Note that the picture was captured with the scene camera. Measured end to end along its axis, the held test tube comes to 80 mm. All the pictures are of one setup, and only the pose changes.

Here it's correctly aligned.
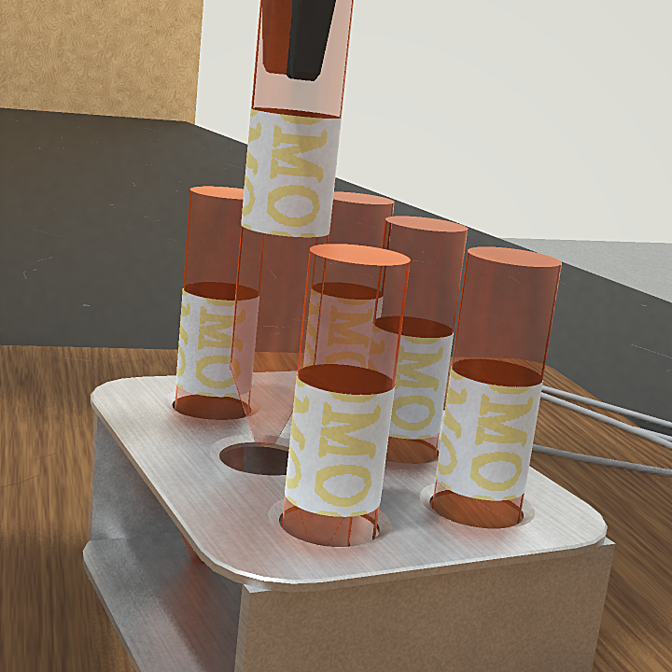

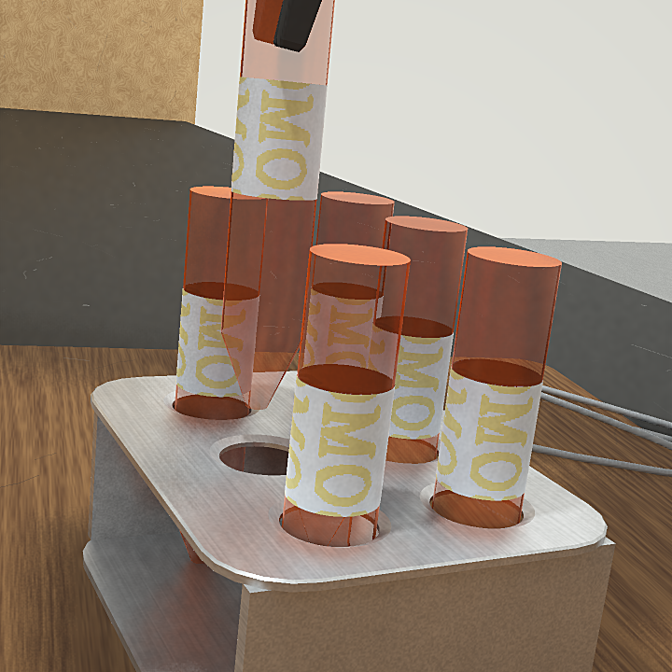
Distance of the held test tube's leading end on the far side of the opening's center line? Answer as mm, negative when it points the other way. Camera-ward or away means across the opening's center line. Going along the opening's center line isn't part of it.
5.3

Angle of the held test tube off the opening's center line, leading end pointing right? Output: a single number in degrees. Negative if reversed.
0
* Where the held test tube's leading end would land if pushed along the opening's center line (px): [253, 442]
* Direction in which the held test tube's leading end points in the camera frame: [-0.10, 0.97, 0.22]

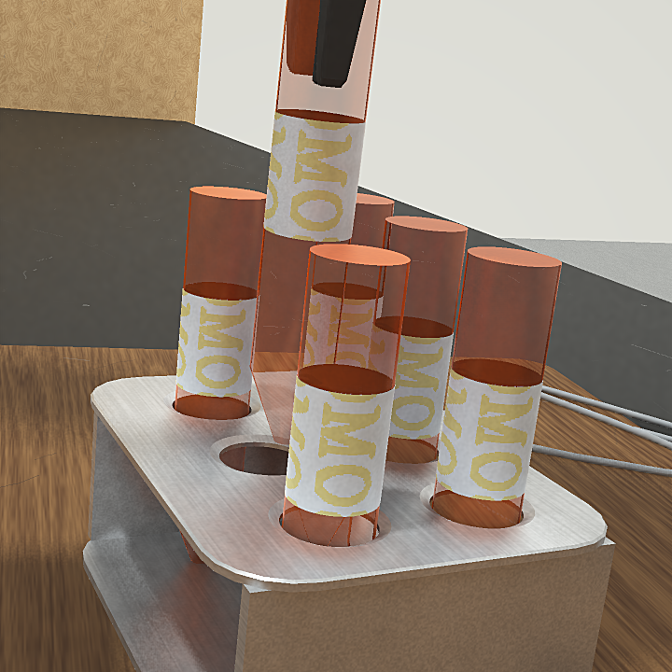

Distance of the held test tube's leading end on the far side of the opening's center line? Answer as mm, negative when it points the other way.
1.4

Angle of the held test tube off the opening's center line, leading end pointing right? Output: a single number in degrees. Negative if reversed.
-1
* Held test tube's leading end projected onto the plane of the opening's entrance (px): [282, 452]
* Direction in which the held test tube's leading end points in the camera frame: [-0.12, 0.95, 0.30]

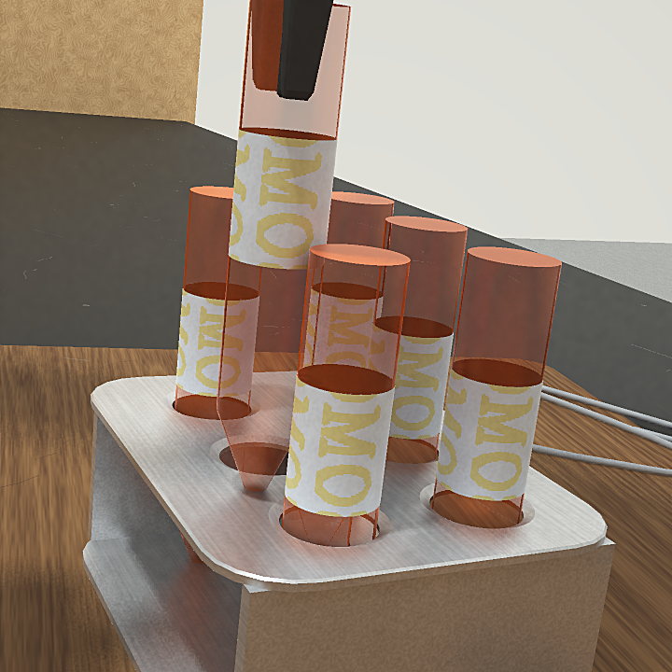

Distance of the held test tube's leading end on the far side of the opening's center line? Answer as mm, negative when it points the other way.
-16.1

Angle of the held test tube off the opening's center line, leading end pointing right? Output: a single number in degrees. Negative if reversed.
0
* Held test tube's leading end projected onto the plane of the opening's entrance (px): [255, 488]
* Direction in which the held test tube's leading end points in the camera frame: [-0.11, 0.96, 0.26]

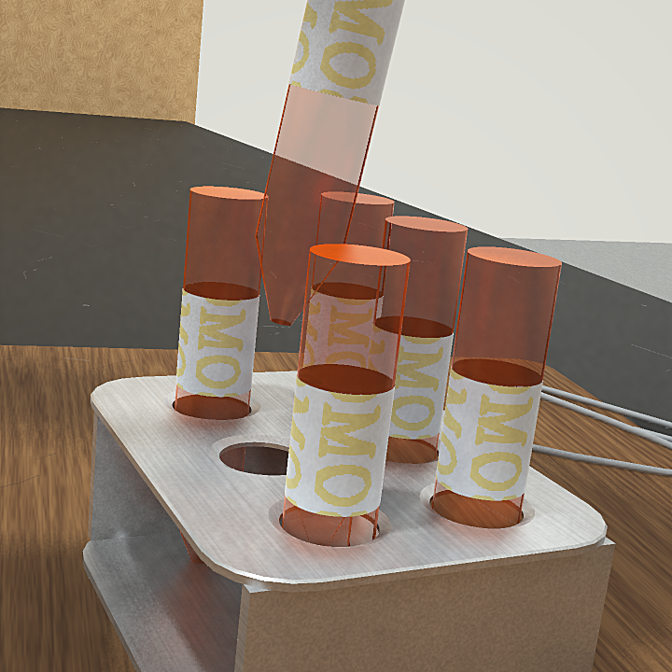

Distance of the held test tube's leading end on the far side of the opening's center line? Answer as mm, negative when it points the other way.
-4.6

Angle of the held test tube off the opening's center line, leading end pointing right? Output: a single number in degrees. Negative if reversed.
-7
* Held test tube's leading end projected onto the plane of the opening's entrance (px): [267, 463]
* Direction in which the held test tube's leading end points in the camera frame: [-0.23, 0.95, 0.23]

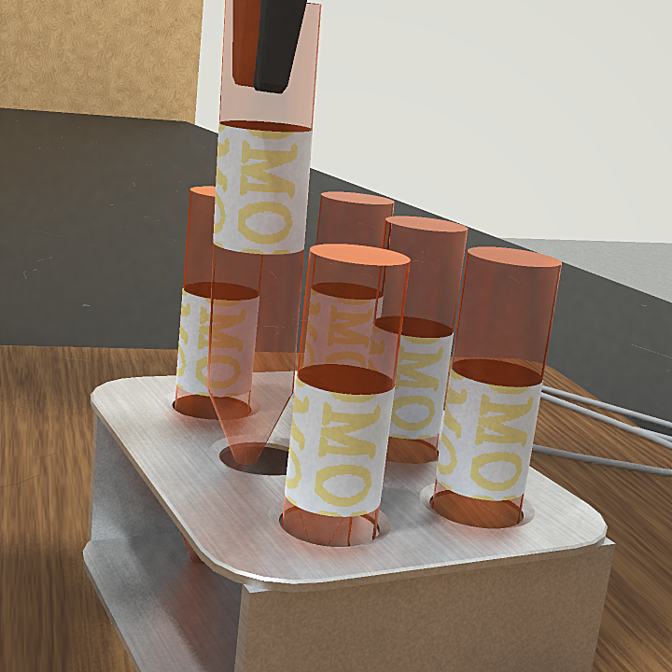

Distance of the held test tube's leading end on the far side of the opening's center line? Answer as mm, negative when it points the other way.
-4.6

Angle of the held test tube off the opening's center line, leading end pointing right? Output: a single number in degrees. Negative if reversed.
2
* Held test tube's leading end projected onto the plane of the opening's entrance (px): [245, 461]
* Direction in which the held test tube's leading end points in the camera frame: [-0.08, 0.96, 0.28]
